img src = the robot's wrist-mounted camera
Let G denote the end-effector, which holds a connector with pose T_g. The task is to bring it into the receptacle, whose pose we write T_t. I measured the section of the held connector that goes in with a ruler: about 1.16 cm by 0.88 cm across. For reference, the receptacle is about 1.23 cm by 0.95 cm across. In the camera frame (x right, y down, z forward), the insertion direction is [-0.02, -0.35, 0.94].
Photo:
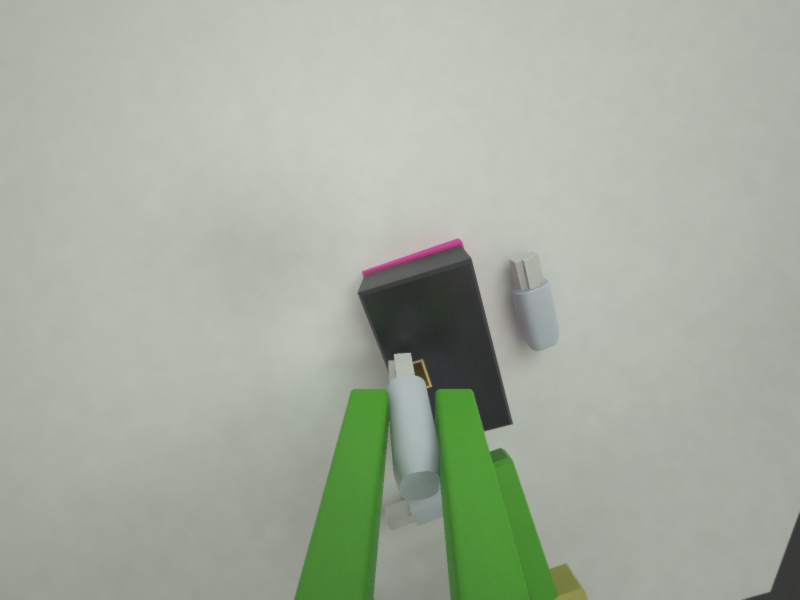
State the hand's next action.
Swing the connector's back end 5.8° left and 11.7° toward the camera, pivoting on its tip. Twist it 17.2° counterclockwise, as seen from its back end. Move the connector 6.0 mm right and 8.5 mm away from the camera. Then slide it straight in.
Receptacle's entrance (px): (417, 375)
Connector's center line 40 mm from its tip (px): (415, 456)
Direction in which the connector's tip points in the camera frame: [-0.12, -0.53, 0.84]
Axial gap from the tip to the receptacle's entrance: 4.1 mm
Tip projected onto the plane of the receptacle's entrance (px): (402, 358)
